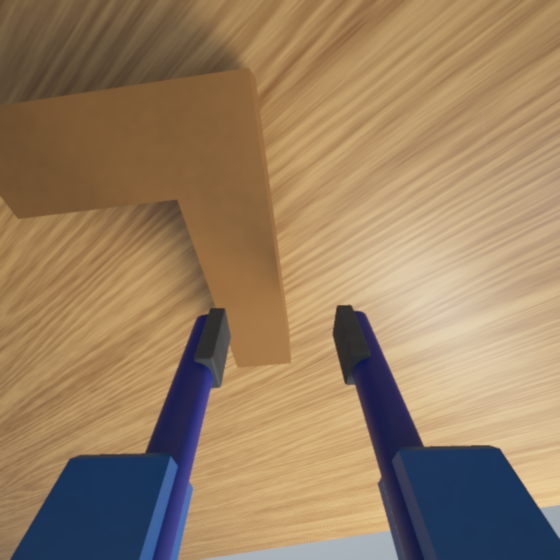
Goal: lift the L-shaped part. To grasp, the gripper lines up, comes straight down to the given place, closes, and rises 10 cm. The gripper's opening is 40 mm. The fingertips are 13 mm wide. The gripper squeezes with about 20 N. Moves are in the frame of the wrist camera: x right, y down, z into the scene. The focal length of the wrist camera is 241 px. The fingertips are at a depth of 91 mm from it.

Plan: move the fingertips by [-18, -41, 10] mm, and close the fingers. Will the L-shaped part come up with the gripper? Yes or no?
Yes

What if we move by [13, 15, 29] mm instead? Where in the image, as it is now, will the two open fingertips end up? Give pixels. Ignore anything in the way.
[267, 343] and [347, 341]
